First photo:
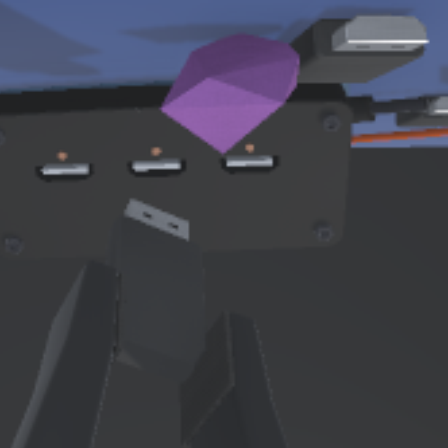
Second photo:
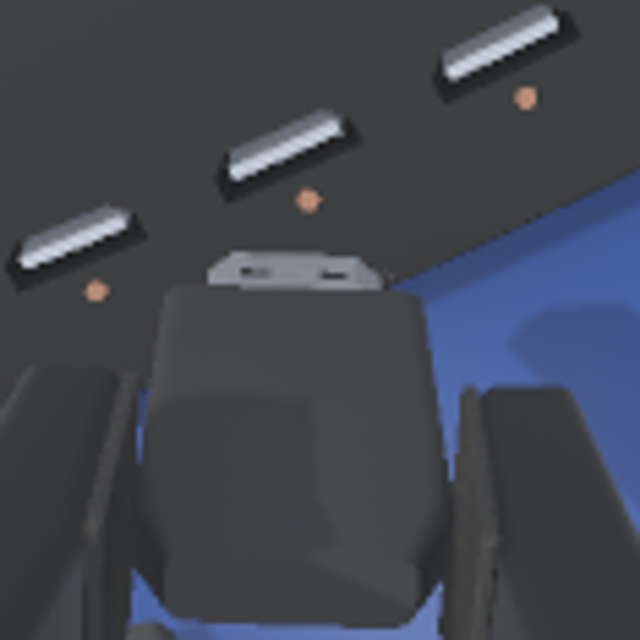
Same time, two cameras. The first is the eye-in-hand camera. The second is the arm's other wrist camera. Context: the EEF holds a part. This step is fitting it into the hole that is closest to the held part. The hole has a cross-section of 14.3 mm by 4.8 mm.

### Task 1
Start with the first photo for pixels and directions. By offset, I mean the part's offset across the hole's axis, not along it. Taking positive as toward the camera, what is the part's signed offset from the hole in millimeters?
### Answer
+2.8 mm
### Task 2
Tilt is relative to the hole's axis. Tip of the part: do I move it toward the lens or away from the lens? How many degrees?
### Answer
Toward the lens, 2°
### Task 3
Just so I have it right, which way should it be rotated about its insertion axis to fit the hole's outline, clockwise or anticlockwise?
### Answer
Anticlockwise
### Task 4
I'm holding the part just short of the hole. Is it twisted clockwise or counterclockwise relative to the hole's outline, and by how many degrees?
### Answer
Clockwise, 29 degrees.
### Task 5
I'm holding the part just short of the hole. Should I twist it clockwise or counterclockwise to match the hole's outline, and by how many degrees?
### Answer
Counterclockwise, 29 degrees.
